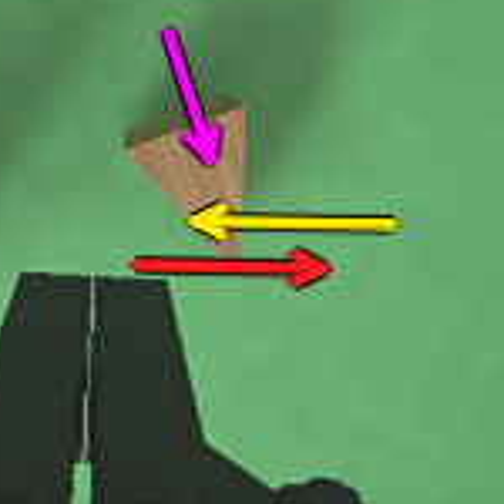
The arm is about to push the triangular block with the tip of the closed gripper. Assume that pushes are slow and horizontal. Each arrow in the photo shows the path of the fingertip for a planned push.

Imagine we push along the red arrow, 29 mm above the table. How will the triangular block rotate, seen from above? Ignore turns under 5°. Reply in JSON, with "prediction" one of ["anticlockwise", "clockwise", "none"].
{"prediction": "anticlockwise"}
